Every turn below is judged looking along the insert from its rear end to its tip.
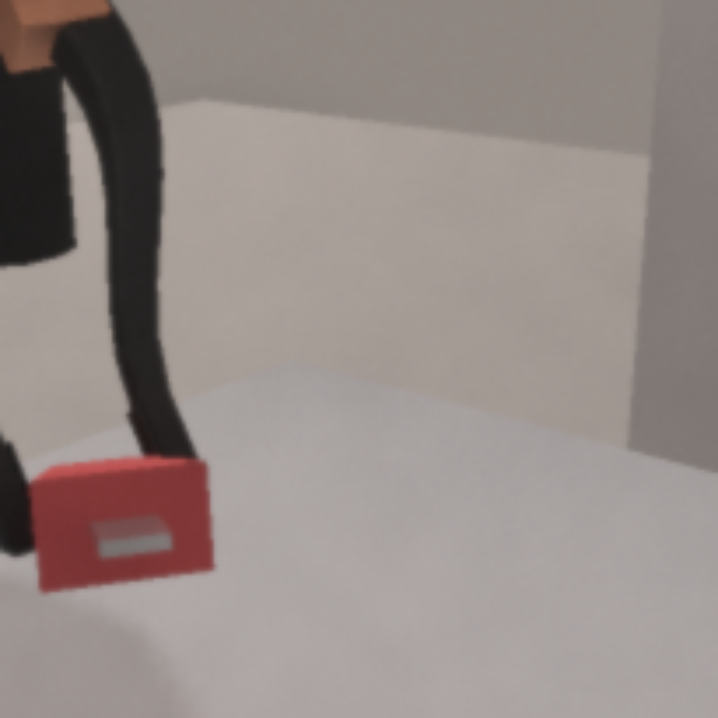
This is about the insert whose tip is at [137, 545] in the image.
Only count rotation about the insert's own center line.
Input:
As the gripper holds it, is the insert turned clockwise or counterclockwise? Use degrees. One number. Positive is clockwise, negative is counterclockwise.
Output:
-9
